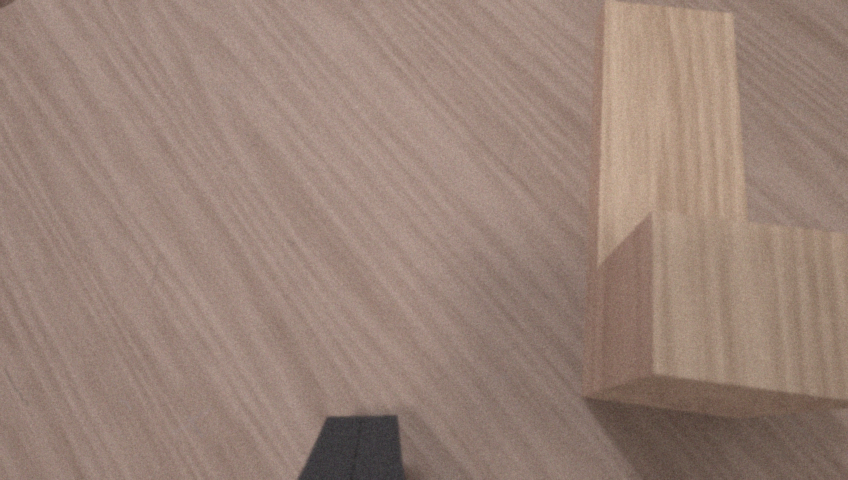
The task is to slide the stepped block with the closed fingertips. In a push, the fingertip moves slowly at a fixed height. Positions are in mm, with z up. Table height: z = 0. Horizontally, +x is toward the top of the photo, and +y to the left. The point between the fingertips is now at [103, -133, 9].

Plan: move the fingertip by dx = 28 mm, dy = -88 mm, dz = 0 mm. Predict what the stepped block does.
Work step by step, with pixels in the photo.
The push goes from [364, 444] to [793, 301].
In the photo, it goes mostly right.
The center of mass is at [683, 241]. Projected to the push's height, it's at [673, 248].
The push's line passes below the center of mass.
Pushing right, below the center of mass, turns it counterclockwise.
Answer: It slides, and turns counterclockwise by about 45° (seen from above).

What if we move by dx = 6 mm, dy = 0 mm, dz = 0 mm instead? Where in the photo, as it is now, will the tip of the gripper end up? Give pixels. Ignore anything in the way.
[366, 409]

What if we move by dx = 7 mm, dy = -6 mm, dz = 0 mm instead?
[394, 407]

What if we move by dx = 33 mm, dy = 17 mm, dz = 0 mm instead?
[290, 279]
